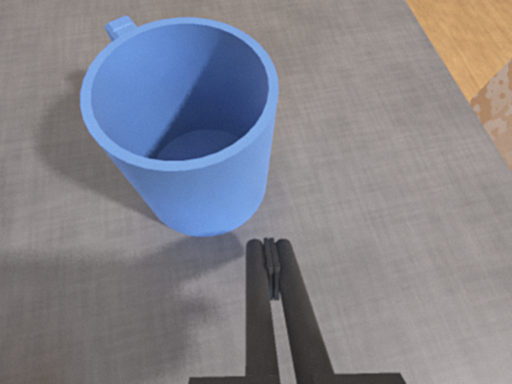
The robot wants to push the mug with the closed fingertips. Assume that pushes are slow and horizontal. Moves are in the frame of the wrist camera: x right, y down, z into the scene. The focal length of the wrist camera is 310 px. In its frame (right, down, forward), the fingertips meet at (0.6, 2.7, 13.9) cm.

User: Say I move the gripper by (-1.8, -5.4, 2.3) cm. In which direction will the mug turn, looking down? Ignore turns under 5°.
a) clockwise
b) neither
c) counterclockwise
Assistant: c

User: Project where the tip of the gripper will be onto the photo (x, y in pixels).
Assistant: (232, 140)

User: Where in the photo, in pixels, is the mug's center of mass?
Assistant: (191, 140)

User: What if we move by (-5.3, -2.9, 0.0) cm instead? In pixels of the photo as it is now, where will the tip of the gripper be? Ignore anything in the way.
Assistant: (150, 187)

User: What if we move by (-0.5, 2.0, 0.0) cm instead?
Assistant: (256, 297)

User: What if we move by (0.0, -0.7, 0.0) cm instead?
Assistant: (268, 235)

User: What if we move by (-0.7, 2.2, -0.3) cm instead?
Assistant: (252, 303)

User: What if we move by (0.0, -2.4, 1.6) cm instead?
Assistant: (267, 196)
